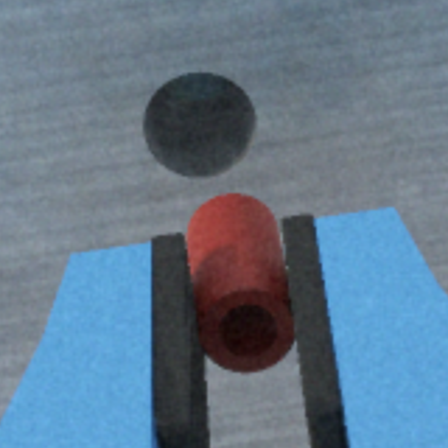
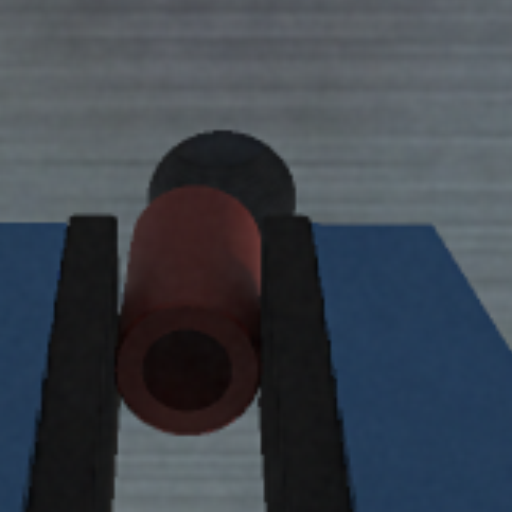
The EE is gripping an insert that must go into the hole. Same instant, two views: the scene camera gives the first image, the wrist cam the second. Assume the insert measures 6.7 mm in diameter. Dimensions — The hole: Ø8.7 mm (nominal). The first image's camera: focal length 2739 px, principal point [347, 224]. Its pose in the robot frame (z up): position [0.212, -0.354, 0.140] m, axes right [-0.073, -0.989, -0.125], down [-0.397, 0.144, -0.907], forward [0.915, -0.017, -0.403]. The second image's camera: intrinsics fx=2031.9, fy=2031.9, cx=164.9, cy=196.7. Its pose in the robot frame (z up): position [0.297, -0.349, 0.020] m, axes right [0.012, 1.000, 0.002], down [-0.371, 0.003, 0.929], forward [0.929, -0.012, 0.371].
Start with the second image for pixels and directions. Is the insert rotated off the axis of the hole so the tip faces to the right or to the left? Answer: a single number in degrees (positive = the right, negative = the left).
2

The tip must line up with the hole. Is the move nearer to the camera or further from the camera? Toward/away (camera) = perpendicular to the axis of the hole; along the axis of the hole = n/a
further

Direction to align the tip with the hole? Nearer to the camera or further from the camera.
further

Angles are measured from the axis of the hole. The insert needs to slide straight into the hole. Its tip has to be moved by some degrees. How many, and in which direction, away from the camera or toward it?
2 degrees, toward the camera.

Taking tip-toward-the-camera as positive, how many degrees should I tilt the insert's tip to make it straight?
2 degrees
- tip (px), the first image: [232, 235]
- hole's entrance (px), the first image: [200, 125]
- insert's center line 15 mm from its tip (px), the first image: [247, 330]
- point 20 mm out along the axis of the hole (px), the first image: [206, 230]
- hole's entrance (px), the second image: [221, 200]
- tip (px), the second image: [195, 246]
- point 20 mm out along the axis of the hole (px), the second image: [227, 351]
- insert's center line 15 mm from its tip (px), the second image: [187, 369]
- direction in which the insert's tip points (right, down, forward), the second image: [0.04, -0.34, 0.94]
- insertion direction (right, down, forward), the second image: [0.01, -0.37, 0.93]
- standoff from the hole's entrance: 14.3 mm
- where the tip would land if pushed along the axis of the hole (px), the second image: [195, 149]
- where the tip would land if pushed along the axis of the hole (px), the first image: [226, 160]
